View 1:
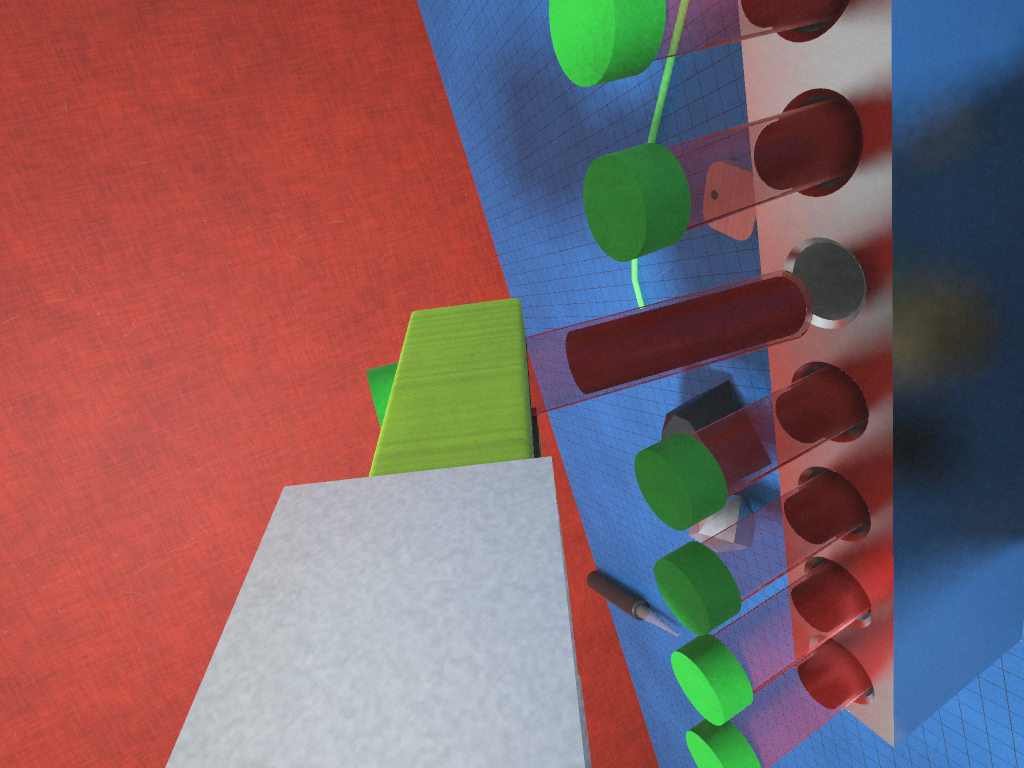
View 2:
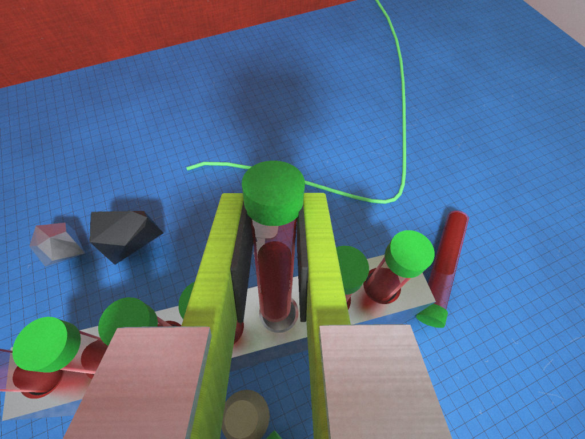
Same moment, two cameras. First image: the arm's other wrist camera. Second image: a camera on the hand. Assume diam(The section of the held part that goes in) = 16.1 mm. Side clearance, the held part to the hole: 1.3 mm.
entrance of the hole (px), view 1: (821, 284)
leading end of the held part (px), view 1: (789, 304)
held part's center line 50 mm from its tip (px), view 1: (586, 360)
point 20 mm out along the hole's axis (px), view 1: (757, 312)
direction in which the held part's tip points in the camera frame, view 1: [0.94, -0.26, 0.20]
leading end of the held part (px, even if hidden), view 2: (275, 307)
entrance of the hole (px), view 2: (278, 312)
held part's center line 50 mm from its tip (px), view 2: (274, 257)
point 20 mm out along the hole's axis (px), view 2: (278, 303)
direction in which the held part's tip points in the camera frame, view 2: [-0.03, 0.62, 0.79]
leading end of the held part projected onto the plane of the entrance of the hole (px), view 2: (275, 312)
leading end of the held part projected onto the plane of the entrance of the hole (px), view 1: (820, 290)
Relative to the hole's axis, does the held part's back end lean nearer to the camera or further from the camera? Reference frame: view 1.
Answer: further
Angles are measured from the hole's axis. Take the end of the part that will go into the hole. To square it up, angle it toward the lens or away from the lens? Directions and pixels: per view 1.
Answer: Away from the lens
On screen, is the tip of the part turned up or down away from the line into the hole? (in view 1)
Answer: down
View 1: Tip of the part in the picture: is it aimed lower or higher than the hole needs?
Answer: lower
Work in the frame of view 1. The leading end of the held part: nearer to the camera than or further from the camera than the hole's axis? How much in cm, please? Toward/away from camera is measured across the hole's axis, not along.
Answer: further, 0.1 cm
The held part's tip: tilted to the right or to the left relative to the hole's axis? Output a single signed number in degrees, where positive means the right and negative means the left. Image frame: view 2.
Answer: -1
